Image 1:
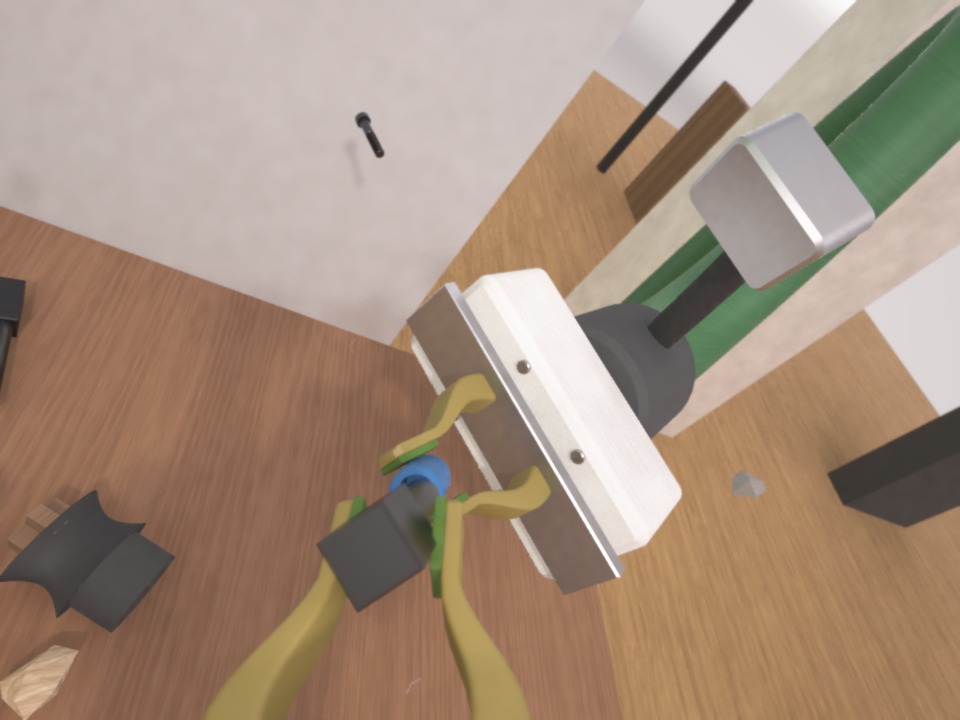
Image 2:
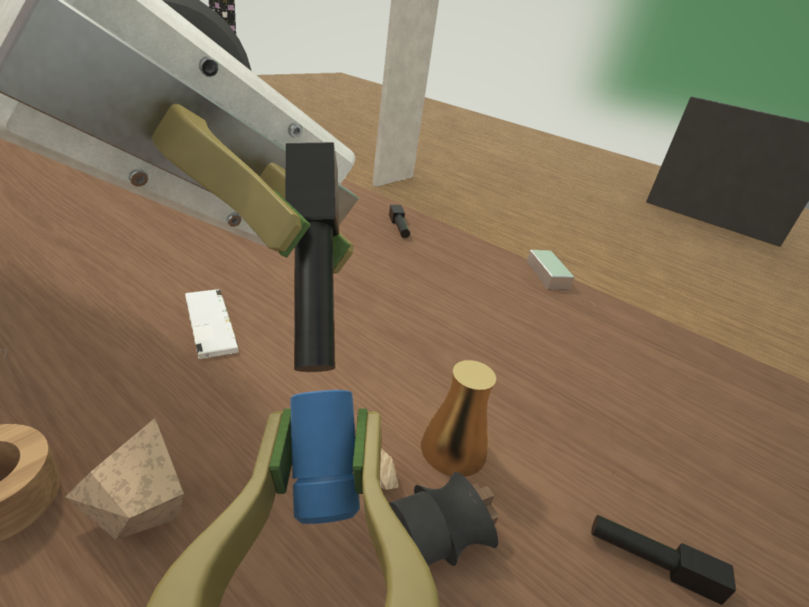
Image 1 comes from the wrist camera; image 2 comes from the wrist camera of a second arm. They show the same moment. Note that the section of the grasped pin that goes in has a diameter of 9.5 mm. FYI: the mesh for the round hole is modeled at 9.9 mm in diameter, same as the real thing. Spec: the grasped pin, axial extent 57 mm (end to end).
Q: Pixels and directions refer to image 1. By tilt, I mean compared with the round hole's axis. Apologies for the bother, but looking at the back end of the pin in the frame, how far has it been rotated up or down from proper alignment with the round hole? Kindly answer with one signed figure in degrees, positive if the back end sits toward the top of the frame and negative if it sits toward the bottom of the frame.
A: +2.0°
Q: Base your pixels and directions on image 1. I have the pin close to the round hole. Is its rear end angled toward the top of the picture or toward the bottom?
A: Top
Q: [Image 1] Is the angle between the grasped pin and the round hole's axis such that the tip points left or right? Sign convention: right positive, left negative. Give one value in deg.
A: 0.7
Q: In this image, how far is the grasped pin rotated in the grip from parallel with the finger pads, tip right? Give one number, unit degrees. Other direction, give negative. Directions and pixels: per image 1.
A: 0.7
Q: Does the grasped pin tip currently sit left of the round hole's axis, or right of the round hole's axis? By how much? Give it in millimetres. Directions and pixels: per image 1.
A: right, 2 mm
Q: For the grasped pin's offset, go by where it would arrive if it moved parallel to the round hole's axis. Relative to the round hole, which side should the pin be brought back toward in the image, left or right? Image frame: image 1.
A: Left
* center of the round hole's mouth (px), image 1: (415, 493)
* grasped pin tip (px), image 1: (420, 498)
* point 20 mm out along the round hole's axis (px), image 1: (404, 509)
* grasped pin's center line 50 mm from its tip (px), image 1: (379, 545)
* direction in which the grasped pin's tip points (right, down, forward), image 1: [0.04, 0.08, 1.00]
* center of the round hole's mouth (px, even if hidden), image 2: (321, 394)
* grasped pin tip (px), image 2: (314, 368)
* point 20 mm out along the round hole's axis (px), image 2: (317, 312)
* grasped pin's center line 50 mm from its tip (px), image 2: (313, 178)
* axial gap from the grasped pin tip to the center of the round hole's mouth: 6 mm
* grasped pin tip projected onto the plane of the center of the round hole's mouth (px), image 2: (315, 393)
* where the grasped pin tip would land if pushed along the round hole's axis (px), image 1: (423, 493)
